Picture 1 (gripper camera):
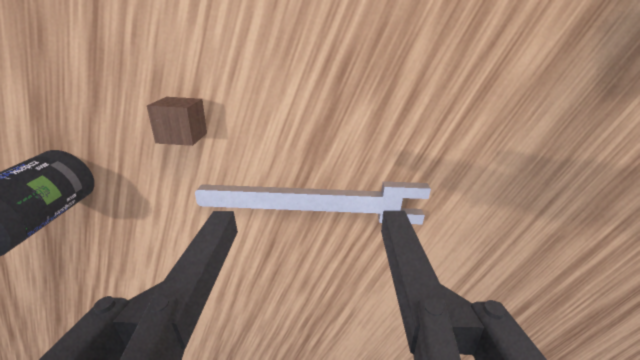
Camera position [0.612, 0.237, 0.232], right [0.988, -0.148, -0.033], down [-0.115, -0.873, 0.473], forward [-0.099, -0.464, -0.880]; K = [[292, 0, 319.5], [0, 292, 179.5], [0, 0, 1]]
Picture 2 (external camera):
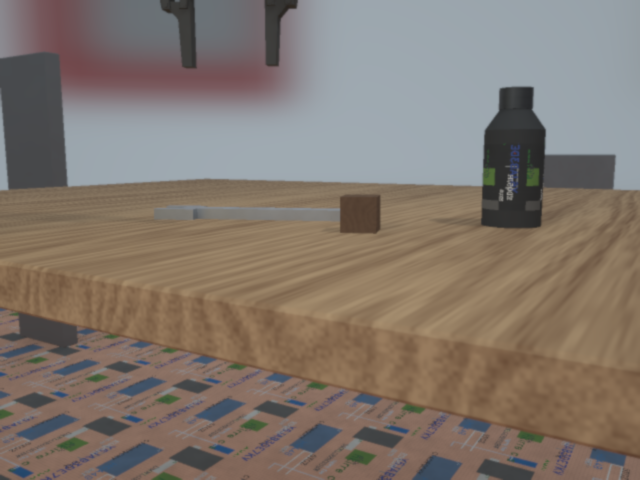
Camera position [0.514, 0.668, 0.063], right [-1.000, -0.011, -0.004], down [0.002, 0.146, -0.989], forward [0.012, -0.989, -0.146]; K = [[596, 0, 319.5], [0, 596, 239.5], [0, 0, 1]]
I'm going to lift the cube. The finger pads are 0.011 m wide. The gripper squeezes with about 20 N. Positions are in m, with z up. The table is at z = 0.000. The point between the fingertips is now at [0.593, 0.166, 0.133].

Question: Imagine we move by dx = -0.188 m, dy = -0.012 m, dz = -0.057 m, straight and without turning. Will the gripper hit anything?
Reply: Yes.

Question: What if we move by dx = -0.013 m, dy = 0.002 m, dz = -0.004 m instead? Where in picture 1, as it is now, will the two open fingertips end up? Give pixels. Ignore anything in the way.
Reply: [209, 216] and [350, 216]

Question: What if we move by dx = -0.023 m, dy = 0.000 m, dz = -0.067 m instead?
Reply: [231, 162] and [328, 161]

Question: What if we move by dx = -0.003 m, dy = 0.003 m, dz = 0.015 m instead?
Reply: [214, 239] and [379, 239]

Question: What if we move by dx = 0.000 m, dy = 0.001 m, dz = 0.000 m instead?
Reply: [235, 220] and [381, 220]

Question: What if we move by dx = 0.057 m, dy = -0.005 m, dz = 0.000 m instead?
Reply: [372, 218] and [525, 217]

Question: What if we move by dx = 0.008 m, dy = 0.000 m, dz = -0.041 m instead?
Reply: [270, 175] and [384, 174]

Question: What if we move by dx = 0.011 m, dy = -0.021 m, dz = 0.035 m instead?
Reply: [253, 330] and [433, 332]
